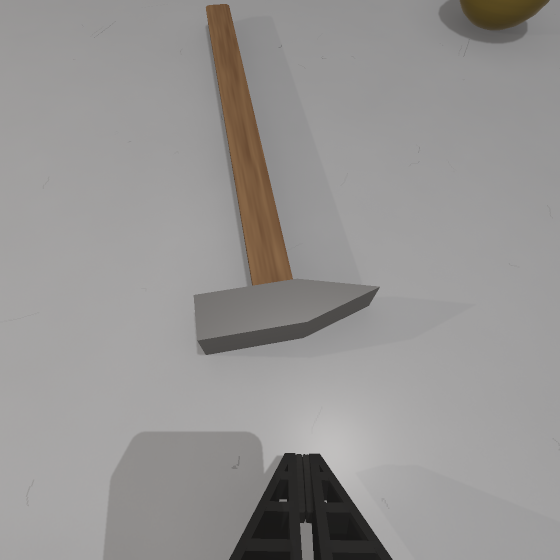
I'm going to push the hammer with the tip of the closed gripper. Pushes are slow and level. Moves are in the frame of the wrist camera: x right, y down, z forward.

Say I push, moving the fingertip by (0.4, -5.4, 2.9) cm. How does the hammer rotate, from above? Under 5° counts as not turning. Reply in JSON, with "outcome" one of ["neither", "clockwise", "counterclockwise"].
{"outcome": "counterclockwise"}
